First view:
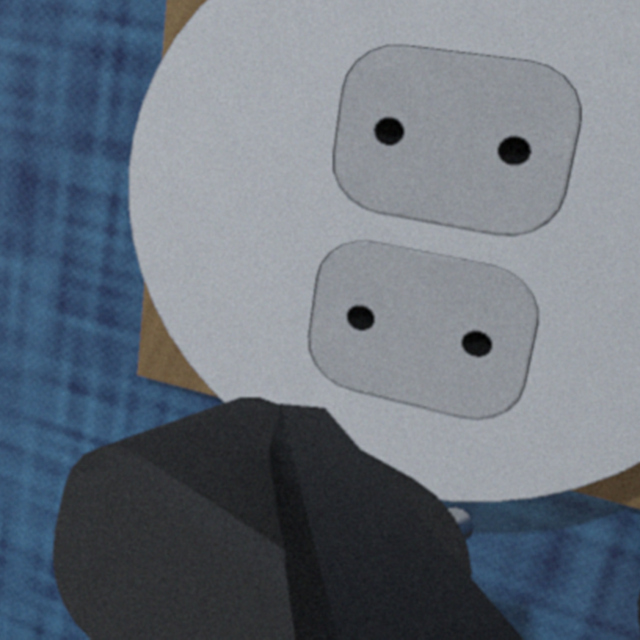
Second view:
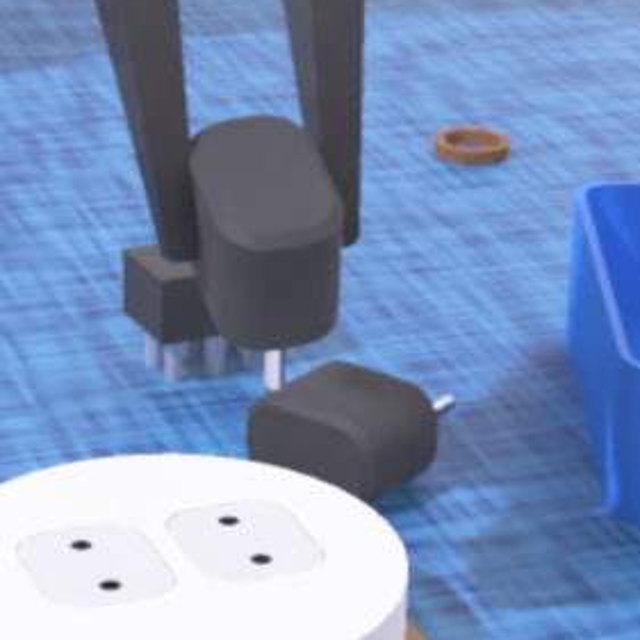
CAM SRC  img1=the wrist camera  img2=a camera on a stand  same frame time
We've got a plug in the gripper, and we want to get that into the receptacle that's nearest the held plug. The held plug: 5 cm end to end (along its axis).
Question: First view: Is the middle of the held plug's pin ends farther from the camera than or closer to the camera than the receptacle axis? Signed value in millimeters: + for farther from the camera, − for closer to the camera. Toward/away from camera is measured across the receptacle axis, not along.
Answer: 3.9

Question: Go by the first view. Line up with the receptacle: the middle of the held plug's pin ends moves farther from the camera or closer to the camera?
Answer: closer

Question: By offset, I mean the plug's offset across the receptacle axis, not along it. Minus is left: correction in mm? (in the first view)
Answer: -4.1 mm

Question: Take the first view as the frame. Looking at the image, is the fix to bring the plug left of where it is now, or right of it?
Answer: The fix is to bring it left.

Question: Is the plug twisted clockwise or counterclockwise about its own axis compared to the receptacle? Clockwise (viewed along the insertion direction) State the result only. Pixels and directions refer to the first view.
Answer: clockwise

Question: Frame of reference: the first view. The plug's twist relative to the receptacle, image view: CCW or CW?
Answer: CW

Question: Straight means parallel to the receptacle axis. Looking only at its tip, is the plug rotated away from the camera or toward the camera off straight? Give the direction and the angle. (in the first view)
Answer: Away from the camera, 6°

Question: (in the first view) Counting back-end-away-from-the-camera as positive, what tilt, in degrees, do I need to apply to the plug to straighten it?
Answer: 6 degrees

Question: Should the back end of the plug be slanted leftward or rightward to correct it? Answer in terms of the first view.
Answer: It should be slanted rightward.
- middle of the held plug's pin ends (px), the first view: [394, 486]
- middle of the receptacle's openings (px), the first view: [417, 330]
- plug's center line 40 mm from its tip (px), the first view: [223, 579]
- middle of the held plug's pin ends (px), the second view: [260, 351]
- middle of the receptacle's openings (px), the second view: [244, 539]
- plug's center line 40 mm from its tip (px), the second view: [264, 209]
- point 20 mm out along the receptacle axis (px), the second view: [246, 456]
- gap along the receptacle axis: 42.1 mm
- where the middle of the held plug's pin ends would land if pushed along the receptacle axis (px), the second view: [257, 529]
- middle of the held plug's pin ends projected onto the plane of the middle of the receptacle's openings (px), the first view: [435, 358]

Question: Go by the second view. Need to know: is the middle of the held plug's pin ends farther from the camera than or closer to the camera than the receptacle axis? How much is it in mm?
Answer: farther, 4.9 mm

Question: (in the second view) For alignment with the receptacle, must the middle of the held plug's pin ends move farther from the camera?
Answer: no

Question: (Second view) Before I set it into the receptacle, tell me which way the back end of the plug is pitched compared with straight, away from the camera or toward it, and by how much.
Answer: Toward the camera by 22°

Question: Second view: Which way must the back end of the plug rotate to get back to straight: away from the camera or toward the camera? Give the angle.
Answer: Away from the camera, 22°
